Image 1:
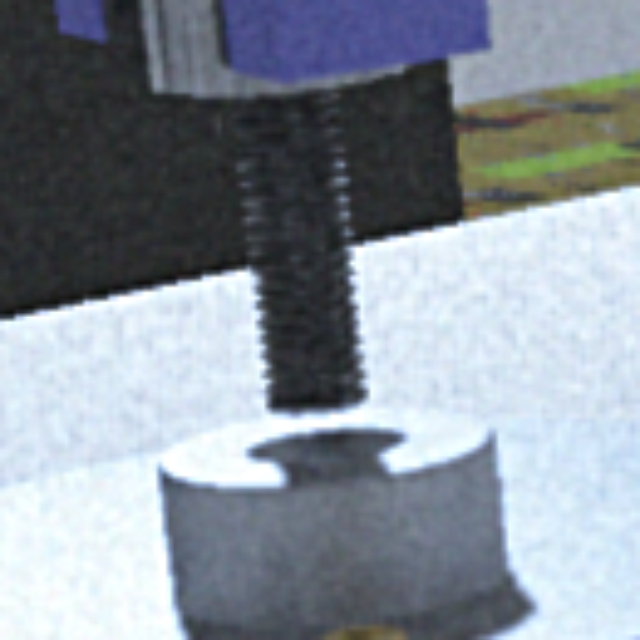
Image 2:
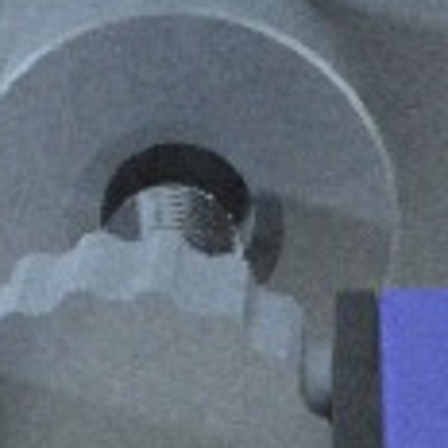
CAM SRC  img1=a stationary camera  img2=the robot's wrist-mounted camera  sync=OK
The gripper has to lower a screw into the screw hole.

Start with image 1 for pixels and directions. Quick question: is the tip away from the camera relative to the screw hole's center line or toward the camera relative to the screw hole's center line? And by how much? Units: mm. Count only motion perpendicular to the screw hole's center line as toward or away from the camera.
toward, 0.1 mm
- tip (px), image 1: [317, 406]
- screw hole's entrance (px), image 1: [326, 445]
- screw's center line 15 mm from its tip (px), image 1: [295, 205]
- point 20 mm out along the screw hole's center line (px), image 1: [297, 178]
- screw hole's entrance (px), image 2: [175, 226]
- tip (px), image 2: [172, 250]
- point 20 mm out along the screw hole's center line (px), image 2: [148, 360]
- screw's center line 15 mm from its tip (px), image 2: [151, 352]
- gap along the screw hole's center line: 3.1 mm
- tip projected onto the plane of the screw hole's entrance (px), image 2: [175, 232]
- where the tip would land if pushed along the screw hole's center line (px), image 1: [321, 446]
